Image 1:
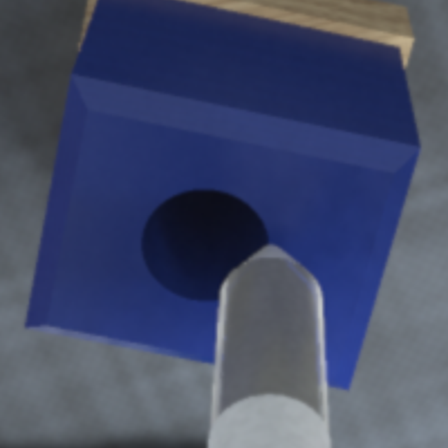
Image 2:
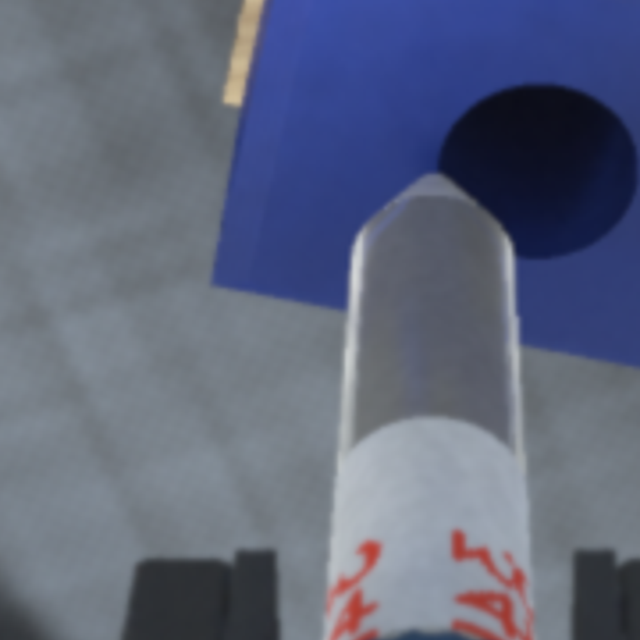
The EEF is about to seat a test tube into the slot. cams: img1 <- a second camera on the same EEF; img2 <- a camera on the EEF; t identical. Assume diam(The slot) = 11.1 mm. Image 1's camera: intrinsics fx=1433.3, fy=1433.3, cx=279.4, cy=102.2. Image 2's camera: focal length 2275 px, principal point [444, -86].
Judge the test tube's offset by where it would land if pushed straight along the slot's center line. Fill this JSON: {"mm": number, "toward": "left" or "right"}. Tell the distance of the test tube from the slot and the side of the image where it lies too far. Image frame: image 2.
{"mm": 5.7, "toward": "left"}

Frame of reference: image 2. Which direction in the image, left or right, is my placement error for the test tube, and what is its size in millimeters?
Left, 5.7 mm
